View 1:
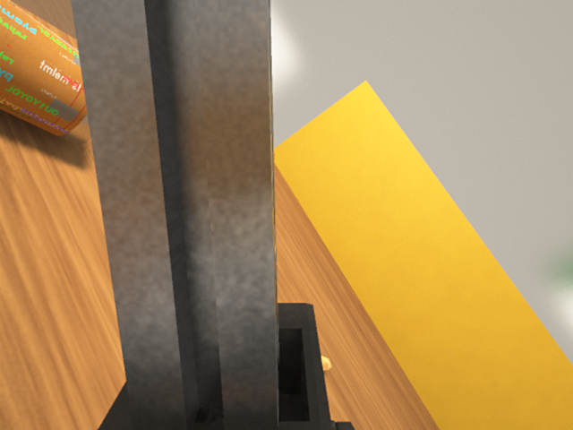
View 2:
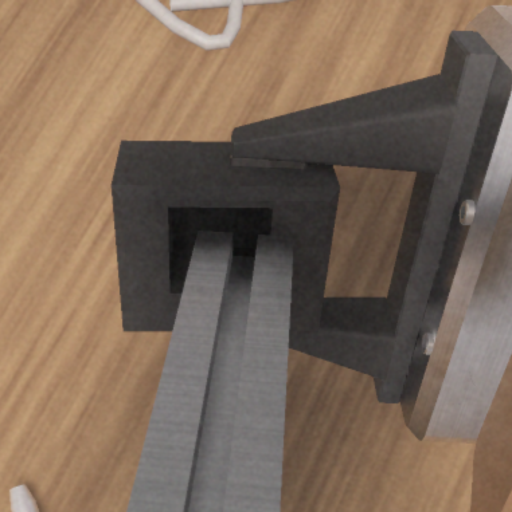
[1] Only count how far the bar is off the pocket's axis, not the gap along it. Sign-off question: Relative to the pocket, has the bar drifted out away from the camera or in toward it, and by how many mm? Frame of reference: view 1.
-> In toward the camera, 5 mm

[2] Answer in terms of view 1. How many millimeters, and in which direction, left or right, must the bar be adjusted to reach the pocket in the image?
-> 5 mm, right

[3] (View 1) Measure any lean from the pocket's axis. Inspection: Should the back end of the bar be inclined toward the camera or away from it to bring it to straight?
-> The back end should be inclined 7° toward the camera.

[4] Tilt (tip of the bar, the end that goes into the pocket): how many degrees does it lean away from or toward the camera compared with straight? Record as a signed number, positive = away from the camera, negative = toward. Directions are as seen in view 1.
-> -7°
